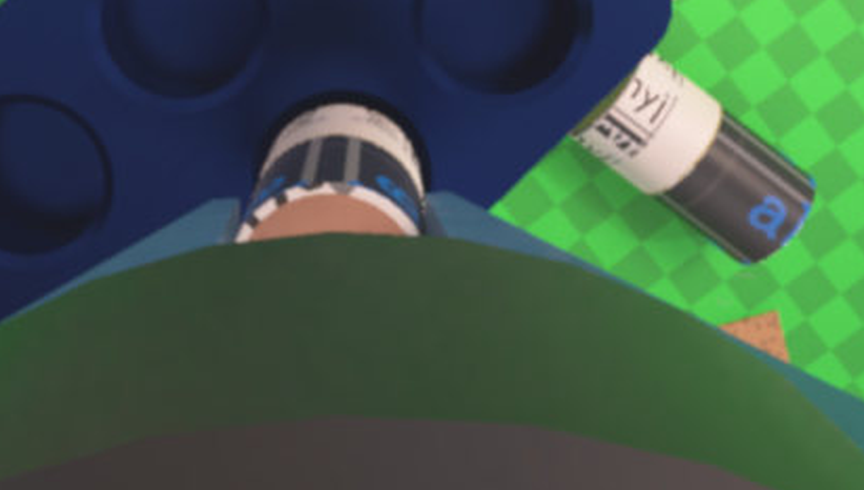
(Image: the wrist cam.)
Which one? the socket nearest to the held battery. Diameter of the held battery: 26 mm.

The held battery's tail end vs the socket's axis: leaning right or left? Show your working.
Tip at [342, 180]
20 mm back along its center line: [337, 214]
If it were straight, that would be at [344, 212]
The difference has a component of 6.6 px left
At about 6.62 px/mm, that's 6.6 / 6.62 = 1.0 mm
Its tail end leans asin(1.0 / 20) = 3° that way, so its tip points right
Answer: left
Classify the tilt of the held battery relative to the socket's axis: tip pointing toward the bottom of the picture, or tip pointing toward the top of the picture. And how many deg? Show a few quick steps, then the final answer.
Tip at [342, 180]
20 mm back along its center line: [337, 214]
If it were straight, that would be at [344, 212]
The difference has a component of 2.5 px toward the bottom of the picture
At about 6.43 px/mm, that's 2.5 / 6.43 = 0.4 mm
Its tail end leans asin(0.4 / 20) = 1° that way, so its tip points toward the top of the picture
Answer: 1° up
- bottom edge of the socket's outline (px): [342, 254]
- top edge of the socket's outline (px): [342, 101]
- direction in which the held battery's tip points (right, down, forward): [0.03, -0.16, 0.99]
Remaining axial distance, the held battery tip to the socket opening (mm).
Can't tell exactly when looking along the axis: probably 0 to 15 mm. A side view would settle it.
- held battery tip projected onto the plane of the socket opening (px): [342, 179]
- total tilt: 3°
